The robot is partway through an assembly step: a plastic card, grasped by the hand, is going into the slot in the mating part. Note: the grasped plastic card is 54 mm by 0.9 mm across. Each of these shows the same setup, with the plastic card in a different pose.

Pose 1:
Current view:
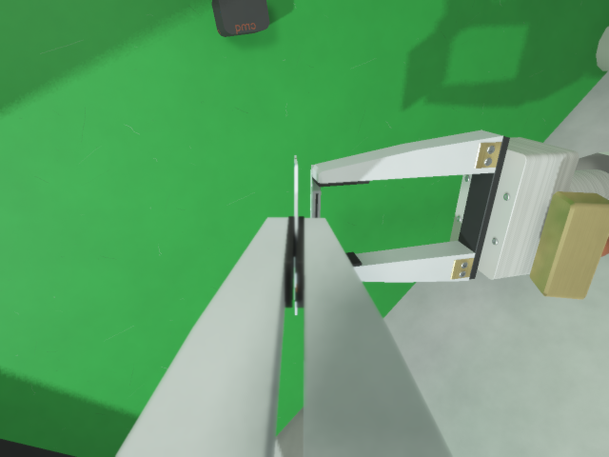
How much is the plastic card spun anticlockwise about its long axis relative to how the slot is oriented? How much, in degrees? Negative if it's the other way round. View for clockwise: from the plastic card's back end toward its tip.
0
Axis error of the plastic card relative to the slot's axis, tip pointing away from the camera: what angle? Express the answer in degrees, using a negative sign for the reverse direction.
11
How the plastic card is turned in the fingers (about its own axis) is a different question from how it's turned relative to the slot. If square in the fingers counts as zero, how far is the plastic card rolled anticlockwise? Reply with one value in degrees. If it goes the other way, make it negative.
0
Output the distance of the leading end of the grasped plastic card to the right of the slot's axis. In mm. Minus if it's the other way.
-12.1
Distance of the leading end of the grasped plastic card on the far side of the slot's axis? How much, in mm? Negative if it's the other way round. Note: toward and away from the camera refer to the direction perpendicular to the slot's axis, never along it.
-25.4
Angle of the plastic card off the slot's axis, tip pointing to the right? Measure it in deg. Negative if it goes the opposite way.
-2
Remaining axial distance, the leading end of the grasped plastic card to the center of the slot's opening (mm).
9.4 mm

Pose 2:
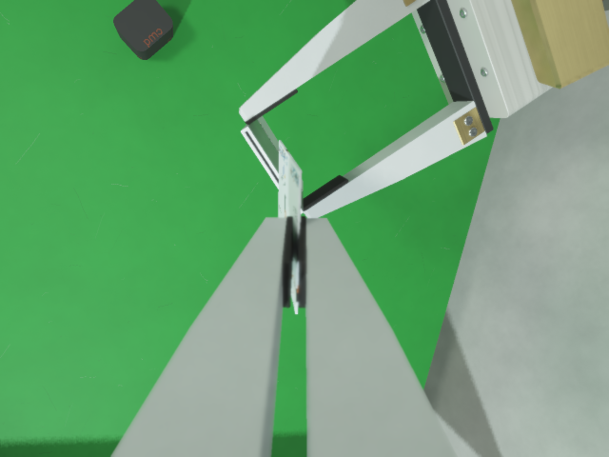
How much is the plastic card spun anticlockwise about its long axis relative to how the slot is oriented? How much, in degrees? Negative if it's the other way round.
-33
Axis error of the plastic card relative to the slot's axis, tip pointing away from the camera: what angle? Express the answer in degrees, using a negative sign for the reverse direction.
7
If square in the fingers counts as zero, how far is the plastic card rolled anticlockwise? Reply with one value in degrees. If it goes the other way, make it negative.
-1
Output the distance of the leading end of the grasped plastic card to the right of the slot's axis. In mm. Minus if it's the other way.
5.0
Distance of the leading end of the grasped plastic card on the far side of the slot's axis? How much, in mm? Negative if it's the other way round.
6.7
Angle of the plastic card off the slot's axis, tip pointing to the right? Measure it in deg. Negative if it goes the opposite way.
-7
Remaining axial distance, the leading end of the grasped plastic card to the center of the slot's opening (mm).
2.5 mm

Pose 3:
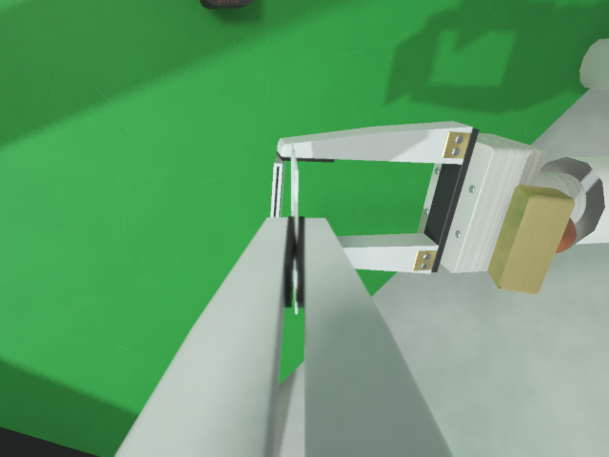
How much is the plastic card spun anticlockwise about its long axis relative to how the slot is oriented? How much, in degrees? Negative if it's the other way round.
5
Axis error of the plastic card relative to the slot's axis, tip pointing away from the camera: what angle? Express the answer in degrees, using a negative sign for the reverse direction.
6
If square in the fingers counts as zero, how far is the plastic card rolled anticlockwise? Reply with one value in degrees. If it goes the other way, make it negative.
0
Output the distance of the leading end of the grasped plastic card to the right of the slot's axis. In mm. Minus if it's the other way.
8.2
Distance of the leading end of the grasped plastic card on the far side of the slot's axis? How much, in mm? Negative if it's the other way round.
-18.0
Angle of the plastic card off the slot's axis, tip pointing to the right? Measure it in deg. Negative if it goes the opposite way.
-2
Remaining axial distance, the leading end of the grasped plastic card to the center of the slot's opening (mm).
9.0 mm

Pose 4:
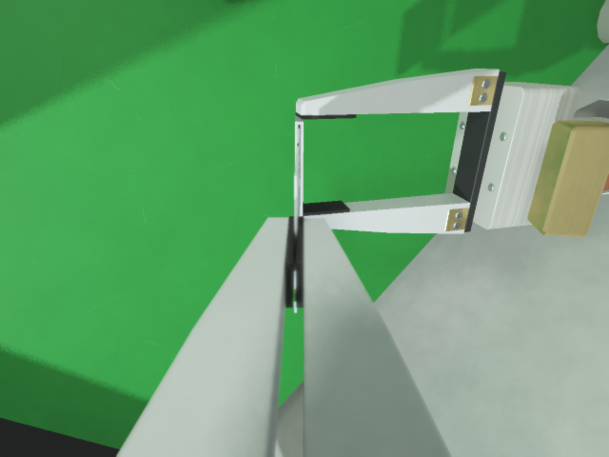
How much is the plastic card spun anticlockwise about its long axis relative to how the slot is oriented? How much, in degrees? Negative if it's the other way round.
0
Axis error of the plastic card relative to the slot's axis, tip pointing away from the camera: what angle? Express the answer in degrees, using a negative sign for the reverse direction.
0
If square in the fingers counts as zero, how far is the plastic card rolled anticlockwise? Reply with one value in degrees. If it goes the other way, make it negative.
0
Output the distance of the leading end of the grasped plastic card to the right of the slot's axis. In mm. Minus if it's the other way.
0.0
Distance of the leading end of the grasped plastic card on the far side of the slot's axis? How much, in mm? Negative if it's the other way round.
0.0
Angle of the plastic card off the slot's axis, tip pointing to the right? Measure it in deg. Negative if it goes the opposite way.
0
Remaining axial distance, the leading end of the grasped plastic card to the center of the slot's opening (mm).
10.5 mm

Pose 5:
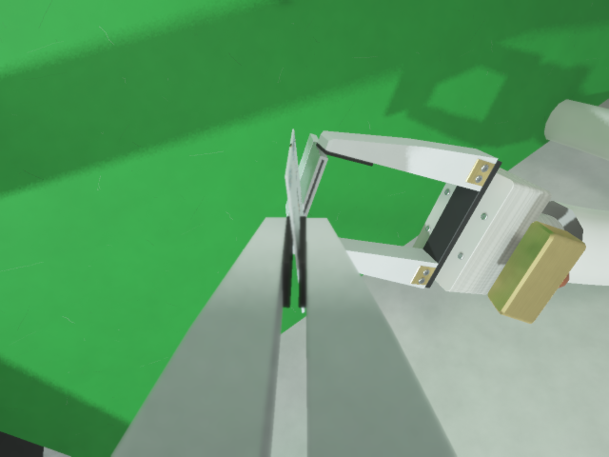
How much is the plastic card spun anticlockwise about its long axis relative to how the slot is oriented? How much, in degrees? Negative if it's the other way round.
24
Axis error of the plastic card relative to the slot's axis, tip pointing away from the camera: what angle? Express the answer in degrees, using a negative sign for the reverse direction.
2
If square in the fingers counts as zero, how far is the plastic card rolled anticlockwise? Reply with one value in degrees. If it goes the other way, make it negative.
6
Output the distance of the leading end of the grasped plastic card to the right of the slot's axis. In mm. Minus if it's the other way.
-1.8
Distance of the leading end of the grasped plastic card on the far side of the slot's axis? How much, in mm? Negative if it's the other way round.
-17.2
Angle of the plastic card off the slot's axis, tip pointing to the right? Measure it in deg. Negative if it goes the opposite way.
4
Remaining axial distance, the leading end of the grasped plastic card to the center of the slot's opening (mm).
1.5 mm

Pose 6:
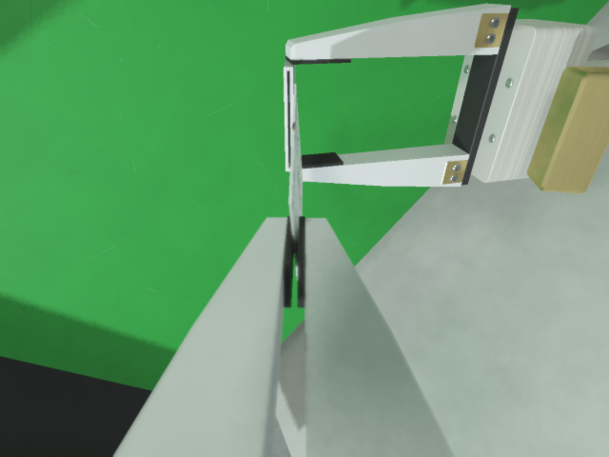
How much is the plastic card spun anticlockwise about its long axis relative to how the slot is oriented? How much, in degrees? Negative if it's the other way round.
4
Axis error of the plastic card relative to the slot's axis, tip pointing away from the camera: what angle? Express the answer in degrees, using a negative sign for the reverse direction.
-11
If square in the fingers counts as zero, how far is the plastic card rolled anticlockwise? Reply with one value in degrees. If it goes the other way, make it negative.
4
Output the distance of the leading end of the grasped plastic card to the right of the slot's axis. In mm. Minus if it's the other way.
5.7
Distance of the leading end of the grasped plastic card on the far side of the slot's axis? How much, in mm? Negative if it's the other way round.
0.6
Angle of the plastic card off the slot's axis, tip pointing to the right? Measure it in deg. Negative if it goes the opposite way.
-1
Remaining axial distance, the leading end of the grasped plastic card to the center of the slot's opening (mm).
15.1 mm

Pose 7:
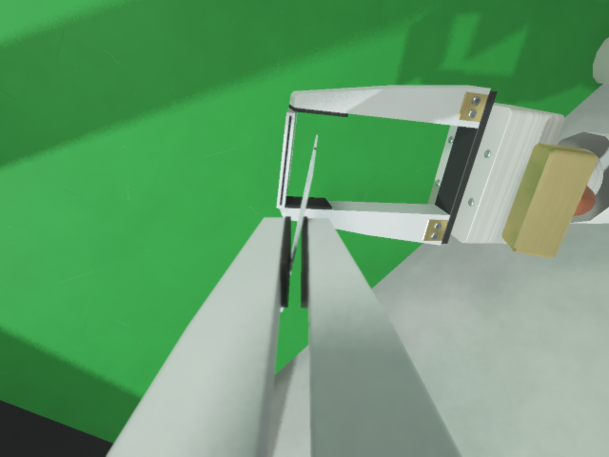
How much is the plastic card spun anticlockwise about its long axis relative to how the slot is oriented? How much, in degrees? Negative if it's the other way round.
-4
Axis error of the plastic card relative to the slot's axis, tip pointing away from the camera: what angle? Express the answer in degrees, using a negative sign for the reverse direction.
1
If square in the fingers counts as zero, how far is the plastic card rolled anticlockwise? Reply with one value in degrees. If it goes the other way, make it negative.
-11
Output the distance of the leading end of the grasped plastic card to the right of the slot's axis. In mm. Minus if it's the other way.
14.0
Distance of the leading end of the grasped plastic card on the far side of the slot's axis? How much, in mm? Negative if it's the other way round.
5.3
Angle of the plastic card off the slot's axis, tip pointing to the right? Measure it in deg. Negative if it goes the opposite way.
2
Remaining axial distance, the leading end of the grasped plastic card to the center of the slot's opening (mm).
Can't tell exactly from nearly end-on: probably 0 to 18 mm. A side view would help.

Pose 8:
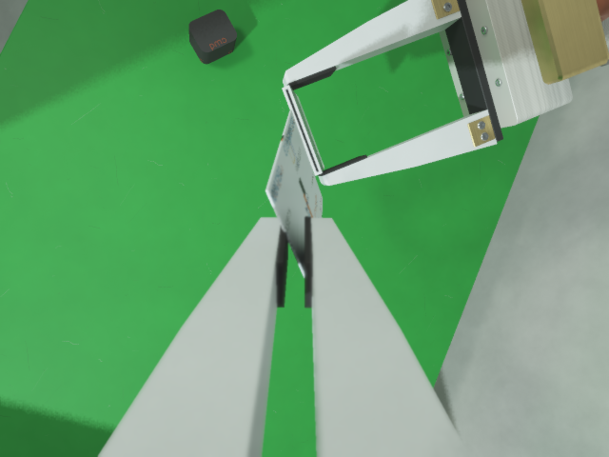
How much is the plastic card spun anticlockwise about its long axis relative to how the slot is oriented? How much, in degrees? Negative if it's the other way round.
-4
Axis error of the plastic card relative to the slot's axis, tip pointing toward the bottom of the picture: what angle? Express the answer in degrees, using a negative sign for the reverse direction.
-21
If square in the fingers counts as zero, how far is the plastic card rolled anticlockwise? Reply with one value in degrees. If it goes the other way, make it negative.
19
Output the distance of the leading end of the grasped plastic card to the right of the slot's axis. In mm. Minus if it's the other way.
5.8
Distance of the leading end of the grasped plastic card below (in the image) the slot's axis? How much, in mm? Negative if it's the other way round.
14.9
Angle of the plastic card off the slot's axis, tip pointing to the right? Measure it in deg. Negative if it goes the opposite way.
-1
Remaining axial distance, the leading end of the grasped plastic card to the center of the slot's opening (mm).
Can't tell exactly from nearly end-on: probably 15 to 40 mm. A side view would help.
